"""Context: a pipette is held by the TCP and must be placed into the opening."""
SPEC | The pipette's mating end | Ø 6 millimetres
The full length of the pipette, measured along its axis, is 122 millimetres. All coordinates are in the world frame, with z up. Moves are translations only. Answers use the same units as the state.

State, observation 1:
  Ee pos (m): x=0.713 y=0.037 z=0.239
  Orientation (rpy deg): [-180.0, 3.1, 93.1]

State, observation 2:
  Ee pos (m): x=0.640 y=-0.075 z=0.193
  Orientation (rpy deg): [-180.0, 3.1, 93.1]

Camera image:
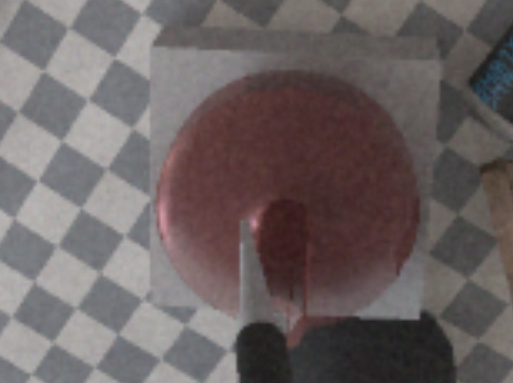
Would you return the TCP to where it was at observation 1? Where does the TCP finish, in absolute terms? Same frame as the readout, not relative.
x=0.713 y=0.037 z=0.239

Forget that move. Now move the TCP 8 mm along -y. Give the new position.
x=0.640 y=-0.083 z=0.193

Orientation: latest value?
[-180.0, 3.1, 93.1]

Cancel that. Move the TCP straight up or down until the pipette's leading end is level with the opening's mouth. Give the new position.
x=0.640 y=-0.075 z=0.184
